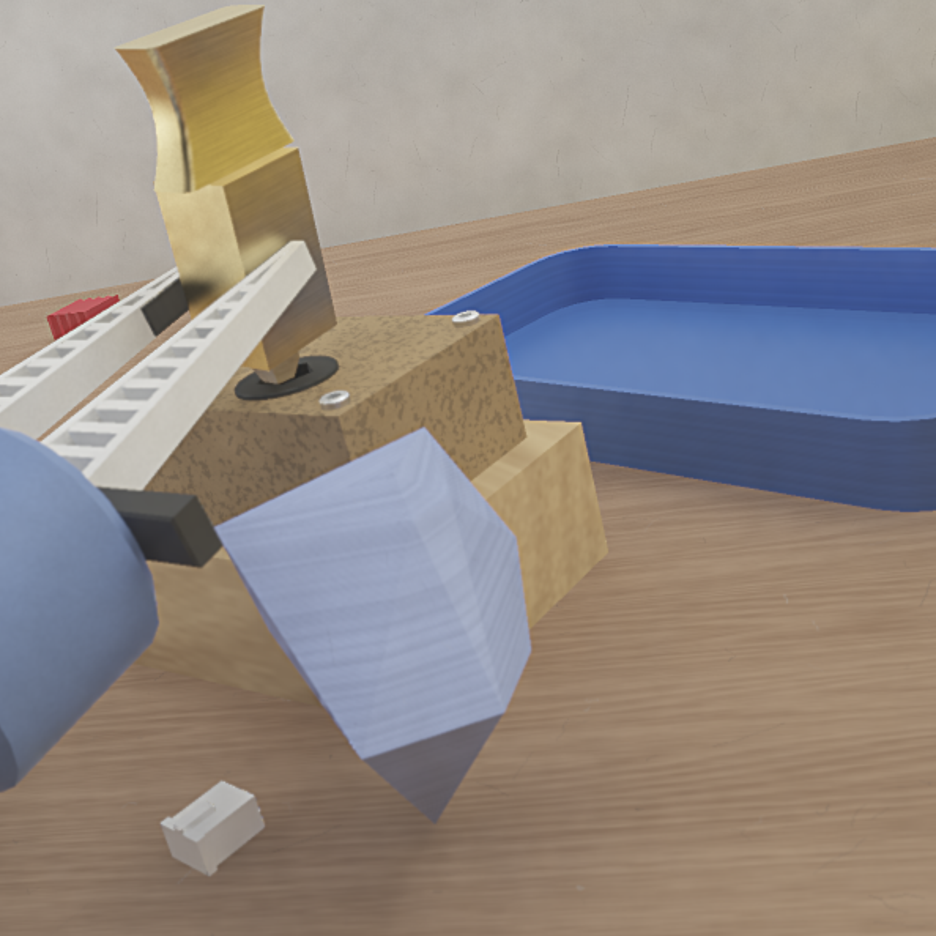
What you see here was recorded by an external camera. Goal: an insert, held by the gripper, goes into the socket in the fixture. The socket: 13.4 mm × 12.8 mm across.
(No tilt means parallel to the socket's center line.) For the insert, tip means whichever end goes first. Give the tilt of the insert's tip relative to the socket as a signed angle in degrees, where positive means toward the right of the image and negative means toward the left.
-2°
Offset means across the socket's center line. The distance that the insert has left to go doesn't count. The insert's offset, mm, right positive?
-1.5 mm
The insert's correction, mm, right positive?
1.5 mm
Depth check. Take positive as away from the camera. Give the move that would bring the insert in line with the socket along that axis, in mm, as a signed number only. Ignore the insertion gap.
+4.1
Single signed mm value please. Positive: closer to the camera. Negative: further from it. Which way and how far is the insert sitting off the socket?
4.1
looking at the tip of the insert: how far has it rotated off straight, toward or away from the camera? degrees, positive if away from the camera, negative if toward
+8°
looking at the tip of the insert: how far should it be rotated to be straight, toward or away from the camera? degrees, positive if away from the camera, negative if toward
-8°
